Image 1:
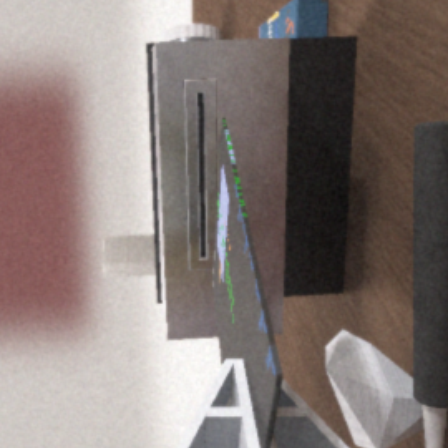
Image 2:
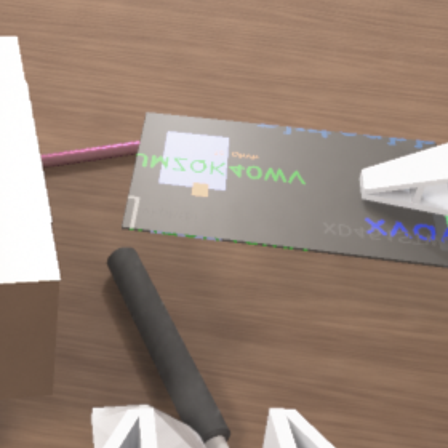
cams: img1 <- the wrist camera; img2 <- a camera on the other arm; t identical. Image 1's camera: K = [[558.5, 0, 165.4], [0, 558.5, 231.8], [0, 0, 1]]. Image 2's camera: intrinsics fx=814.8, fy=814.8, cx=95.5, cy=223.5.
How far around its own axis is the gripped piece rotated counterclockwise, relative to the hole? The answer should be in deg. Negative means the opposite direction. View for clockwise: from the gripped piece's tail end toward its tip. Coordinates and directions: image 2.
-1
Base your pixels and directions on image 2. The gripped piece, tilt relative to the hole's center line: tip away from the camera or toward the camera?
away
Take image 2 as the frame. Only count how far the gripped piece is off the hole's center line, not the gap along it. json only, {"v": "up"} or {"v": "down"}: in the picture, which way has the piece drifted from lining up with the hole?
{"v": "down"}
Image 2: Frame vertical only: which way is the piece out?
Toward the bottom
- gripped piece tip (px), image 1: [218, 206]
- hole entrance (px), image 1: [202, 179]
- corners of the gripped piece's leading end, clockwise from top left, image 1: [221, 122], [225, 122], [215, 276], [212, 276]
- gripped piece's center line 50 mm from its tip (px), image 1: [236, 331]
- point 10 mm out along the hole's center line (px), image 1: [205, 184]
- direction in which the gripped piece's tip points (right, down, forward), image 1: [0.00, -0.56, 0.83]
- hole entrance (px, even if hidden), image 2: [38, 159]
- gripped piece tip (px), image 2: [134, 165]
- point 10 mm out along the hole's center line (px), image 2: [73, 157]
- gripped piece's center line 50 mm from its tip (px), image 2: [314, 185]
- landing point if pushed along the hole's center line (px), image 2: [39, 170]
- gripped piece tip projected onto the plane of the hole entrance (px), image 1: [206, 188]
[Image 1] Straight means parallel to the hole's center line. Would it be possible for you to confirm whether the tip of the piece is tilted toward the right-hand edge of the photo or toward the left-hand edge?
It is tilted toward the right-hand edge.
